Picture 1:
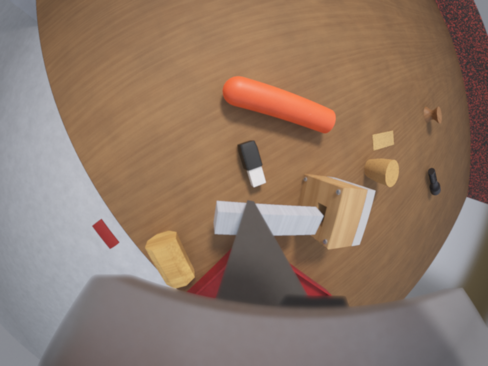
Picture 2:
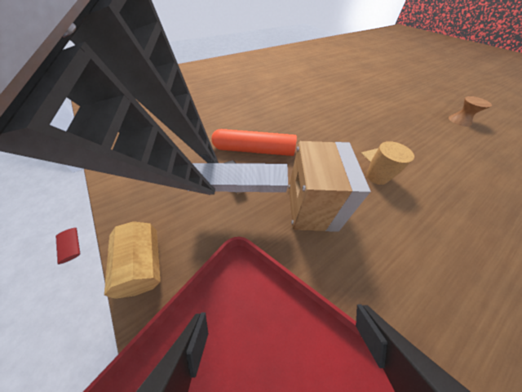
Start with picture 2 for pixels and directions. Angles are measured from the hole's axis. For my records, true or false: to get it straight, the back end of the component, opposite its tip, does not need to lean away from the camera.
True
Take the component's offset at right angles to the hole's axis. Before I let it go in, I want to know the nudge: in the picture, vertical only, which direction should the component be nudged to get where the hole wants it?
Down
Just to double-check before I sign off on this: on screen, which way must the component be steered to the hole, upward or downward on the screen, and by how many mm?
Downward, 5 mm
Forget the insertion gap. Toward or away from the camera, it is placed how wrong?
Too much toward the camera
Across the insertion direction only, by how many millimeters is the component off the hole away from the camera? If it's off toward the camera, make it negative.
-9 mm
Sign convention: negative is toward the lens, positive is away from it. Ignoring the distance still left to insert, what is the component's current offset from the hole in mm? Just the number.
-9
